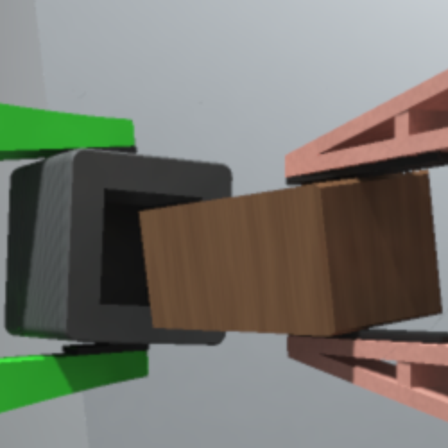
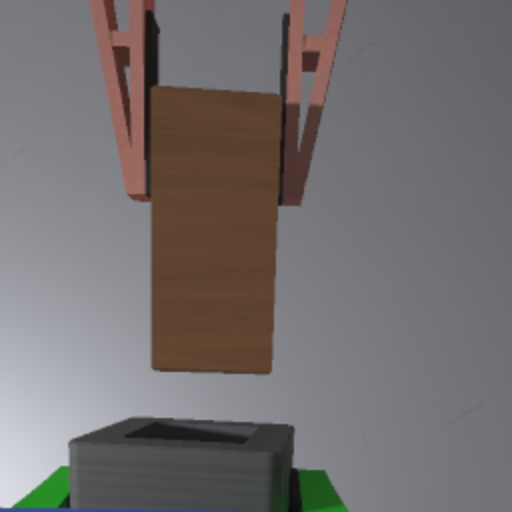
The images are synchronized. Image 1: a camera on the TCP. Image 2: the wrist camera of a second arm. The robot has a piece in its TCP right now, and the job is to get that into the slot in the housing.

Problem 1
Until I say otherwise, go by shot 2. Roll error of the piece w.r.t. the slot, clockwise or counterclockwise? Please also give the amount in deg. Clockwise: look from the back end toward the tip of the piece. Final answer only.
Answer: counterclockwise, 11 deg

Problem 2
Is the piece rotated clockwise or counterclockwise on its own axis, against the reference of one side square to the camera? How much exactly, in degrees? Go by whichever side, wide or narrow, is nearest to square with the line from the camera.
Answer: 0 deg

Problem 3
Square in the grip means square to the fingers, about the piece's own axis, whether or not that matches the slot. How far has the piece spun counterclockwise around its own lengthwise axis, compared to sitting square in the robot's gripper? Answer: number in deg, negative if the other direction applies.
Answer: 7

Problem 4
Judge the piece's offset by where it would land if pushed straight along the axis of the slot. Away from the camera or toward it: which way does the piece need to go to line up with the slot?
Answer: toward

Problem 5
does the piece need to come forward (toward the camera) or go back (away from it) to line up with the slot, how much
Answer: forward, 1.0 mm
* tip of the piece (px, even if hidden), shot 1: [193, 262]
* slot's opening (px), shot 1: [152, 249]
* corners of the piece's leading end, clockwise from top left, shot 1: [140, 214], [231, 203], [243, 308], [153, 323]
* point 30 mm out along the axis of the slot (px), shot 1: [255, 240]
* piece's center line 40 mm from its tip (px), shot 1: [364, 252]
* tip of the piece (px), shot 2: [212, 370]
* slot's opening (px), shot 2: [195, 431]
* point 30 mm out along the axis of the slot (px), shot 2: [197, 260]
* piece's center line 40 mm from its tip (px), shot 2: [216, 133]
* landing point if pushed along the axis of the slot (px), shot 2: [211, 431]
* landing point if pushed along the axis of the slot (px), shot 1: [158, 264]

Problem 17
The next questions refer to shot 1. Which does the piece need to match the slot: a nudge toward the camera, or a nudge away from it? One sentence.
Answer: It needs a nudge toward the camera.
